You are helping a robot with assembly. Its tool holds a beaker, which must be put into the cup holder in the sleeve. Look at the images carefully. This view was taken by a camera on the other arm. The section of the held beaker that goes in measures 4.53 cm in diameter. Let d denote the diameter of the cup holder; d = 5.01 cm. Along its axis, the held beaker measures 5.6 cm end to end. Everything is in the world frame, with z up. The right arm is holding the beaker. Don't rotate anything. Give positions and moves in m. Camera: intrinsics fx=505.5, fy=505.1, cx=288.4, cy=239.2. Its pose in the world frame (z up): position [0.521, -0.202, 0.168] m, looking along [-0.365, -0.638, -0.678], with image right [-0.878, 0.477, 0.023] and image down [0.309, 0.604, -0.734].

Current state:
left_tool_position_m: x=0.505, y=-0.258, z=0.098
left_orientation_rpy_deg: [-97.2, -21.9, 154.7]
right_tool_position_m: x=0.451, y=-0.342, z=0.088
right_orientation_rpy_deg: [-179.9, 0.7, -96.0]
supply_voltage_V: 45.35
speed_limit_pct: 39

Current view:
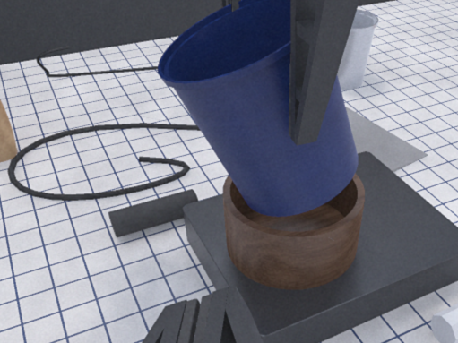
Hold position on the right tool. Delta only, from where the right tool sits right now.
x=0.000, y=0.000, z=0.000
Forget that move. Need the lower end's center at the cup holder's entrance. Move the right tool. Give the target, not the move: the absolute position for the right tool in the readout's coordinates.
x=0.451, y=-0.346, z=0.078
